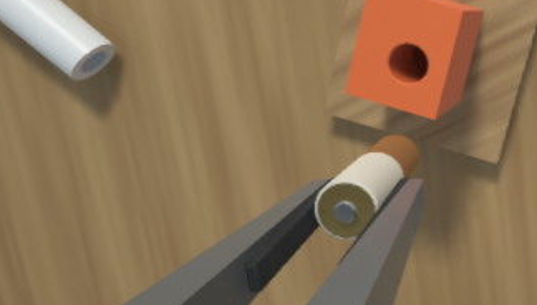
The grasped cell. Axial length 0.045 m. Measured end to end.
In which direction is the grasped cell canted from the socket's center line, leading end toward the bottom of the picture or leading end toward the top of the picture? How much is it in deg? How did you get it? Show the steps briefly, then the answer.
Leading end at (396, 157)
30 mm back along its center line: (366, 189)
If it were straight, that would be at (355, 190)
The difference has a component of 0.7 px toward the top of the picture
At about 5.2 px/mm, that's 0.7 / 5.2 = 0.1 mm
Its rear end leans asin(0.1 / 30) = 0° that way
Answer: 0 degrees

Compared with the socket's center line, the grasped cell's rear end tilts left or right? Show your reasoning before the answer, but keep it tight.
Leading end at (396, 157)
30 mm back along its center line: (366, 189)
If it were straight, that would be at (355, 190)
The difference has a component of 10.6 px right
At about 5.39 px/mm, that's 10.6 / 5.39 = 2.0 mm
Its rear end leans asin(2.0 / 30) = 4° that way, so its leading end points left
Answer: Right

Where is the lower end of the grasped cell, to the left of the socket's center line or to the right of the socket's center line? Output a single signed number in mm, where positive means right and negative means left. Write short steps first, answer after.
Leading end at (396, 157), socket at (408, 64)
Gap along the axis ≈ 42.1 mm
Pushed straight in, it lands at (433, 126)
Its miss has a component of 22.0 px right
Scale that way ≈ 3.51 px/mm
Offset = 22.0 / 3.51 = 6.3 mm
Answer: 6.3

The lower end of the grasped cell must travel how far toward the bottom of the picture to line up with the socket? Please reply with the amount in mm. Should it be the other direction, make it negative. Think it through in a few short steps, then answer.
Leading end at (396, 157), socket at (408, 64)
Gap along the axis ≈ 42.1 mm
Pushed straight in, it lands at (433, 126)
Its miss has a component of 62.6 px toward the bottom of the picture
Scale that way ≈ 3.51 px/mm
Offset = 62.6 / 3.51 = 17.8 mm
Answer: -17.8

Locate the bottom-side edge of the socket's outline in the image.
(409, 83)

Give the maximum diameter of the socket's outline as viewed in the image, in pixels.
41 px

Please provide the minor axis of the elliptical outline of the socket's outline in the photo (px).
38 px

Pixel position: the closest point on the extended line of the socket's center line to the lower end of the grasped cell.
(362, 78)

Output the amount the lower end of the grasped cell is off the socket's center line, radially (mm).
18.9 mm
